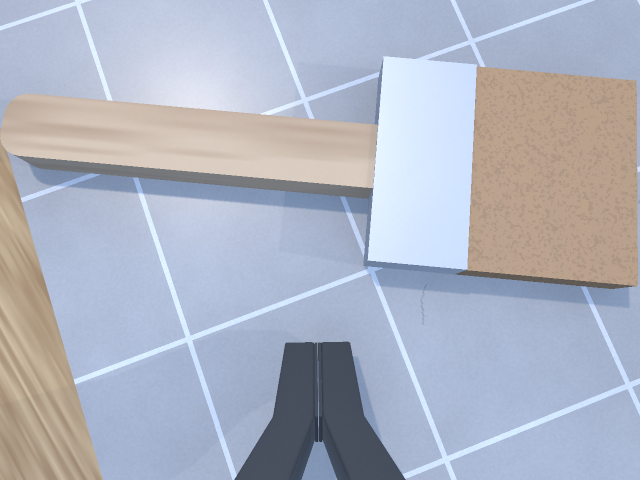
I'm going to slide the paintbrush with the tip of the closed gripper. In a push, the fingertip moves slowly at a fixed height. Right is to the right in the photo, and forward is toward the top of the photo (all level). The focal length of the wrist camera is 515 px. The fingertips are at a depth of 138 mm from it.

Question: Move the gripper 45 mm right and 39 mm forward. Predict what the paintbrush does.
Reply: It slides, and turns counterclockwise by about 10° (seen from above).

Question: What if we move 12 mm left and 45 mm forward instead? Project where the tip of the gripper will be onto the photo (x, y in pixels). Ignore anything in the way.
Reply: [275, 193]
